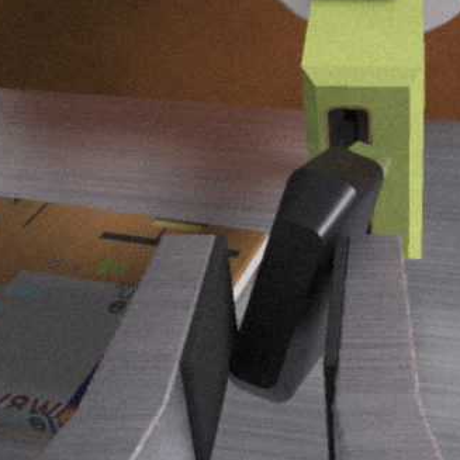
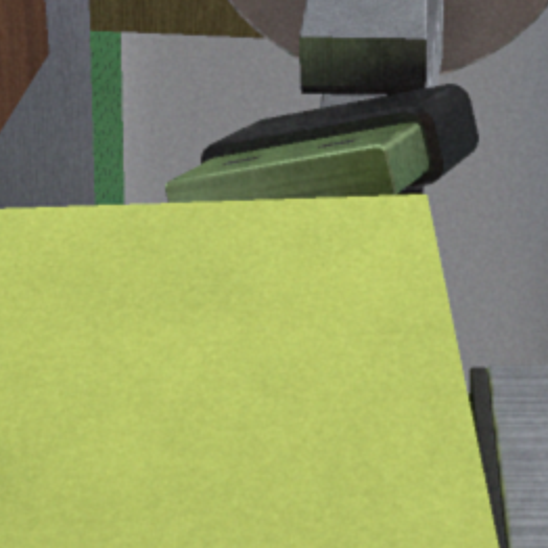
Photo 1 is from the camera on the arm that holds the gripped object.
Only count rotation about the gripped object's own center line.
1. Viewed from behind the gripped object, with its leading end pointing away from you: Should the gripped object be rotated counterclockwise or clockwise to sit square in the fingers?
Counterclockwise
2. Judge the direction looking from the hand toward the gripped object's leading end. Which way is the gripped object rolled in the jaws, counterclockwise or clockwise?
Clockwise
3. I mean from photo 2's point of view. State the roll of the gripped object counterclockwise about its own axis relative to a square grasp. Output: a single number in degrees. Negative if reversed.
19
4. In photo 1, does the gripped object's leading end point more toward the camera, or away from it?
Away
